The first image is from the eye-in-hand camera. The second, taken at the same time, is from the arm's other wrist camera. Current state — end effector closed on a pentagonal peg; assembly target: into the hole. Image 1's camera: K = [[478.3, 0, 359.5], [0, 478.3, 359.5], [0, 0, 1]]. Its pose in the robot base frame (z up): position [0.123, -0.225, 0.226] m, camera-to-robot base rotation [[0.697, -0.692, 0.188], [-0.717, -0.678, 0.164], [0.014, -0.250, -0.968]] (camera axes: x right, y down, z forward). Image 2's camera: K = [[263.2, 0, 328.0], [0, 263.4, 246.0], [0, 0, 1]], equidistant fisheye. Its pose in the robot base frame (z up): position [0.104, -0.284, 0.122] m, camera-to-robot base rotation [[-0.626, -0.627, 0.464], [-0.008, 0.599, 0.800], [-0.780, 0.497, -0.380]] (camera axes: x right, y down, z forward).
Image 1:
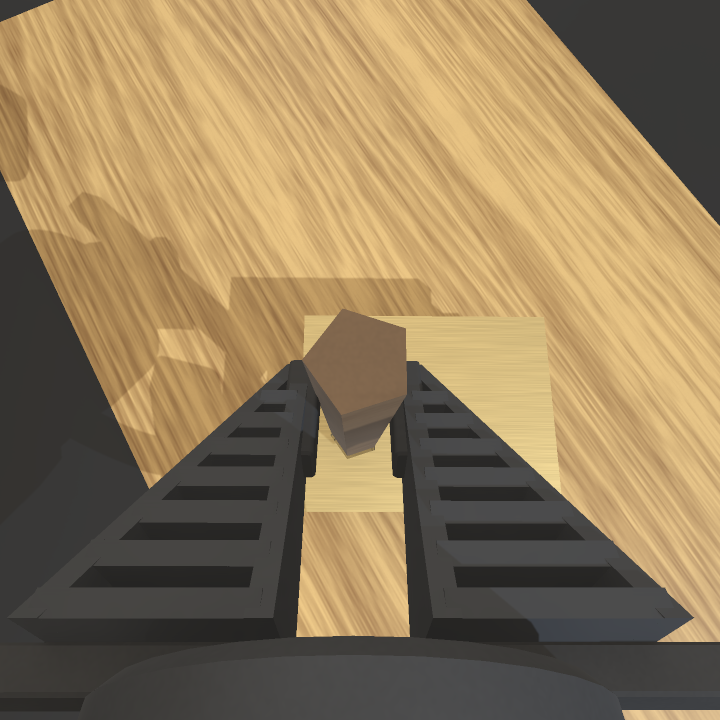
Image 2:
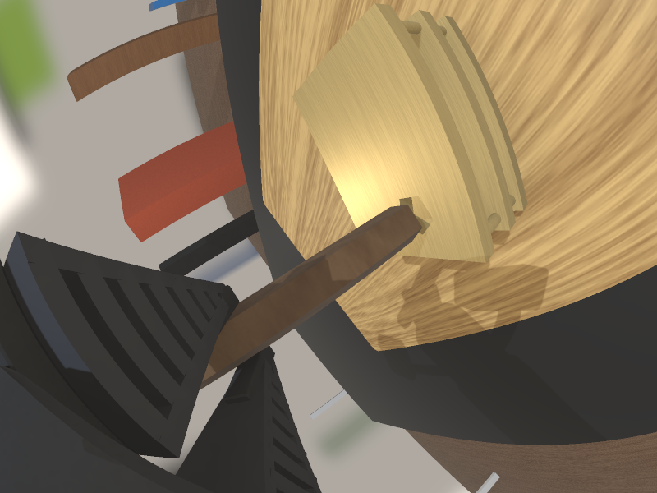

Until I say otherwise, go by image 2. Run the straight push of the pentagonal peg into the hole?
Yes. It's lined up and straight, so slide it straight in.
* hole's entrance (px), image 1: [355, 435]
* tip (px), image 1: [354, 433]
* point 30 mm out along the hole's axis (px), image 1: [355, 425]
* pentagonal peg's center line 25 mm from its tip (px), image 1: [355, 424]
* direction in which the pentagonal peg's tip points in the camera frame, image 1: [-0.02, 0.25, 0.97]
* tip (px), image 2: [405, 221]
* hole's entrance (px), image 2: [415, 214]
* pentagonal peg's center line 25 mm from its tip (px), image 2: [355, 256]
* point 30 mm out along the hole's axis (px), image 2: [358, 254]
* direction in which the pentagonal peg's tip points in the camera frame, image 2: [0.78, -0.49, 0.38]
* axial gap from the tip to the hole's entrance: 0.0062 m
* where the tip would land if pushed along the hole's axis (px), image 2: [415, 214]
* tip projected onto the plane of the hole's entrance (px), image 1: [354, 435]

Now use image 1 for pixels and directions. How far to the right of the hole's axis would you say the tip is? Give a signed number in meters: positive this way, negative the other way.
-0.0001
